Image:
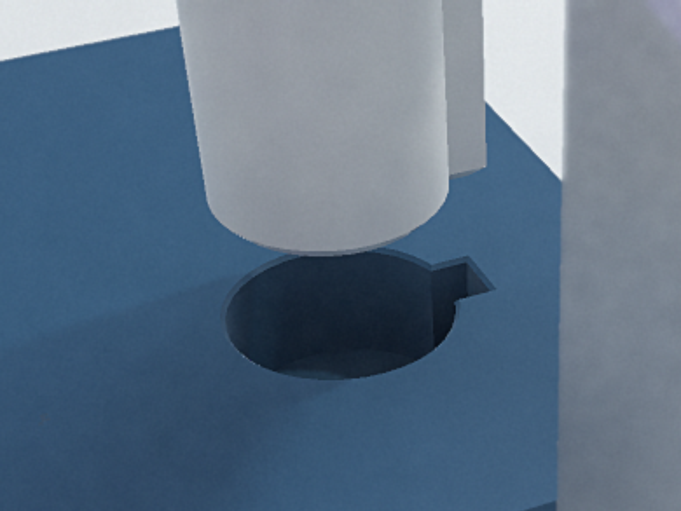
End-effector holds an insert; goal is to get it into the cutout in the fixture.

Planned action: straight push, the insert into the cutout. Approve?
Yes. It's lined up and straight, so guide it straight in.
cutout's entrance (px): [340, 308]
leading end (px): [329, 198]
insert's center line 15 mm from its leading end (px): [313, 31]
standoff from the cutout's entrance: 11.3 mm
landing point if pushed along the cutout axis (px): [340, 308]
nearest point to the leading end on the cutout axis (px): [329, 199]
